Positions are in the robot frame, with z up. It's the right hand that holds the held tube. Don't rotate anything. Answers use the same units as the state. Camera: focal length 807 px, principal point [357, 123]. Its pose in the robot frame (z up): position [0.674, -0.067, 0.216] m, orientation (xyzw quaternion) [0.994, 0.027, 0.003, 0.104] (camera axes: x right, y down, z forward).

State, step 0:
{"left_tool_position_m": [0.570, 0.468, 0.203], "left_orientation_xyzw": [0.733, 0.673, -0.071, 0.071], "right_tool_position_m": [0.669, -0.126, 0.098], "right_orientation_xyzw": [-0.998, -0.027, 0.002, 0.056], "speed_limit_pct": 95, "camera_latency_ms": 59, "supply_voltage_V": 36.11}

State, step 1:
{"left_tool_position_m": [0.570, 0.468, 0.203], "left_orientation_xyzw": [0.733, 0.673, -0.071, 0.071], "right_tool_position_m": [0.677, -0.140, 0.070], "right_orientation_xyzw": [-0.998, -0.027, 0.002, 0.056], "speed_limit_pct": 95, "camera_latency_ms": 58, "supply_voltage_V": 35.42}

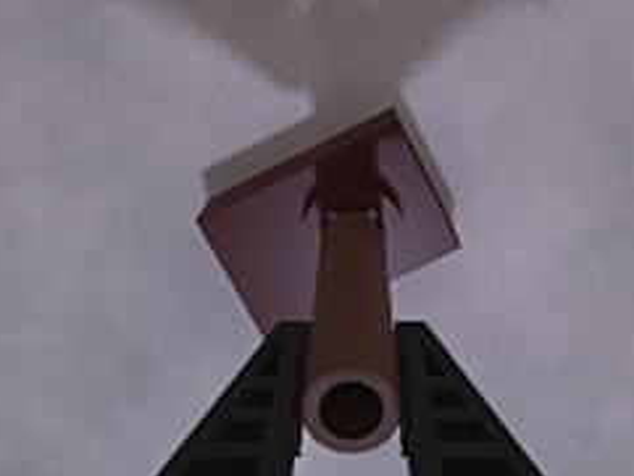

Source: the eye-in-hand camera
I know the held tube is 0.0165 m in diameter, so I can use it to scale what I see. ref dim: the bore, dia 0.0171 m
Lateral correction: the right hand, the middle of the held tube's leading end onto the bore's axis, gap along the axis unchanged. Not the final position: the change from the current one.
[0.000, 0.000, 0.000]
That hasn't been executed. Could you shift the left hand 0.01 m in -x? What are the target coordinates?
[0.560, 0.468, 0.203]
